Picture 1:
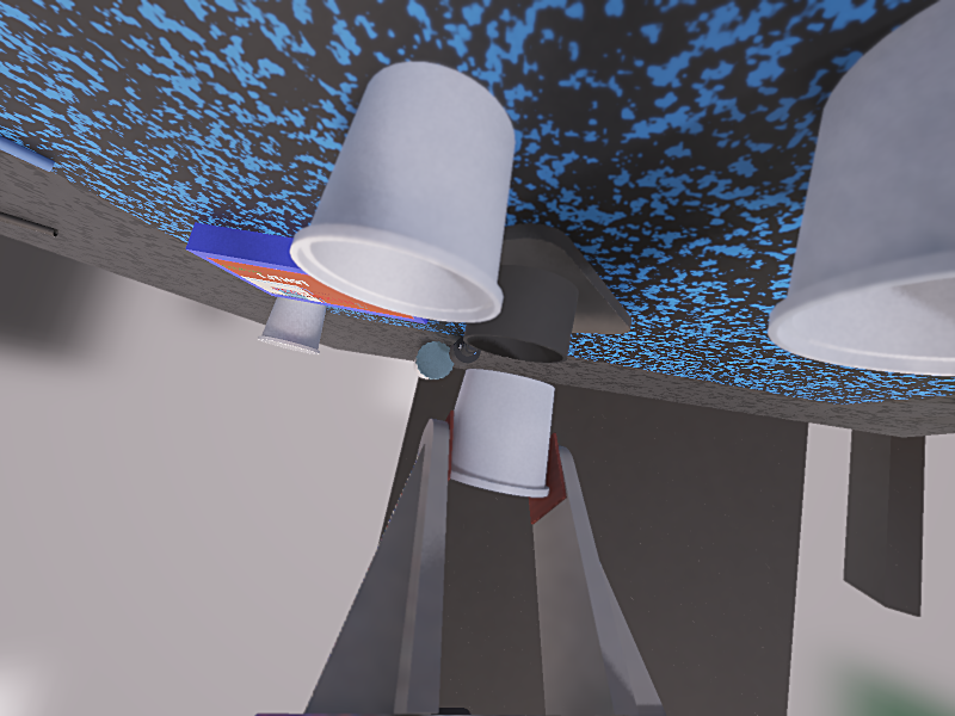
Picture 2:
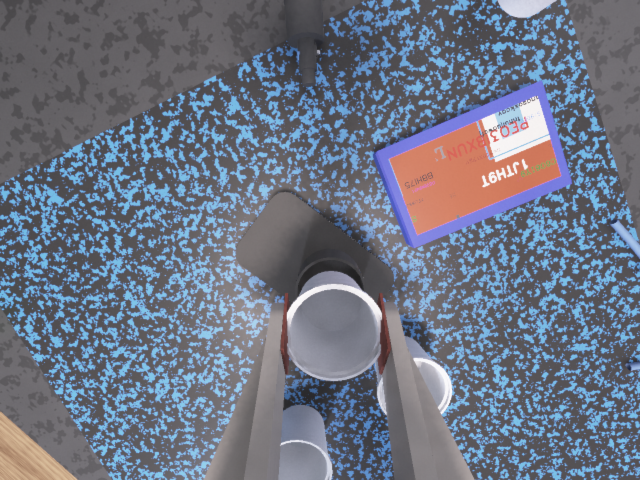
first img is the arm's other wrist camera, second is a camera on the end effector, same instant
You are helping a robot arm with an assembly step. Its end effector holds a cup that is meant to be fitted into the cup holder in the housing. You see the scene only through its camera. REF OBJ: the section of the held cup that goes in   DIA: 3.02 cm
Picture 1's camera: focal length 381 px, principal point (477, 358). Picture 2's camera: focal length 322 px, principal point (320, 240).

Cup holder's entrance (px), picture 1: (514, 350)
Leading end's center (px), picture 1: (509, 379)
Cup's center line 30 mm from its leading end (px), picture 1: (491, 469)
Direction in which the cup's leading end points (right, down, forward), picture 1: [0.21, -0.96, 0.16]
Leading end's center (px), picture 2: (331, 302)
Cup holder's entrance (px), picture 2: (330, 292)
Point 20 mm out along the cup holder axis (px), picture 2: (332, 307)
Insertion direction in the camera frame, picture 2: [0.00, -0.16, 0.99]
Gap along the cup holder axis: 11 mm
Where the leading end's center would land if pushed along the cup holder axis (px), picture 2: (330, 294)
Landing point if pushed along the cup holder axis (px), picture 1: (515, 349)
